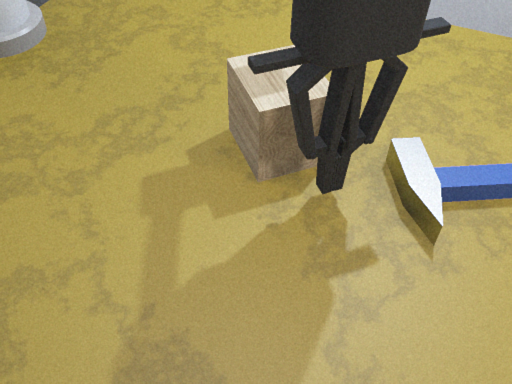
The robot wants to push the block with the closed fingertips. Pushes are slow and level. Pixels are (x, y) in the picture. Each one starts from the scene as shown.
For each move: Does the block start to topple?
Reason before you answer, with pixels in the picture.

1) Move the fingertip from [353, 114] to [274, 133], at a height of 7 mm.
Center of mass: [278, 112]
The push is 7 mm up, and the edge of the base is 31 mm past the center of mass.
Tipping takes table friction over about 4.4, and most tables have less.
Answer: No.

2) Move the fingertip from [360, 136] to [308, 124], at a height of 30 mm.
Center of mass: [278, 112]
The push is 30 mm up, and the edge of the base is 35 mm past the center of mass.
Tipping takes table friction over about 1.2, and most tables have less.
Answer: No.

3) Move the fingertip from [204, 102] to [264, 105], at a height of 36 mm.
Center of mass: [278, 112]
The push is 36 mm up, and the edge of the base is 35 mm past the center of mass.
Tipping takes table friction over about 1.0, and most tables have less.
Answer: No.

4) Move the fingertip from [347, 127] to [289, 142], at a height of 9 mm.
Center of mass: [278, 112]
The push is 9 mm up, and the edge of the base is 31 mm past the center of mass.
Tipping takes table friction over about 3.4, and most tables have less.
Answer: No.
